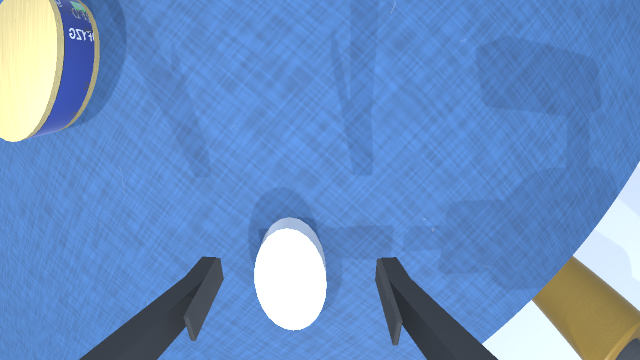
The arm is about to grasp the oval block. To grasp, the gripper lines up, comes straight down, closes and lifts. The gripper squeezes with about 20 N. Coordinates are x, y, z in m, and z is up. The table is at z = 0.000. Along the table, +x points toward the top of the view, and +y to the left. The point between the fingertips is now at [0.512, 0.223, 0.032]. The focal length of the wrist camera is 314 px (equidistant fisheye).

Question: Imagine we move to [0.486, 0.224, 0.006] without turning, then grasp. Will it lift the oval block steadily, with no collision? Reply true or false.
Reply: true

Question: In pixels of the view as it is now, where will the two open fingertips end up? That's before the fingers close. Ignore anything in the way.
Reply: [240, 282] and [362, 282]

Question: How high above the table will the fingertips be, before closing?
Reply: 0.006 m

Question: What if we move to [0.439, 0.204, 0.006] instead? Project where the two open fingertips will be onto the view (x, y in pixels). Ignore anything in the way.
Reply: [280, 342] and [387, 340]

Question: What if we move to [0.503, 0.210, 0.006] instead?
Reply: [261, 257] and [390, 256]
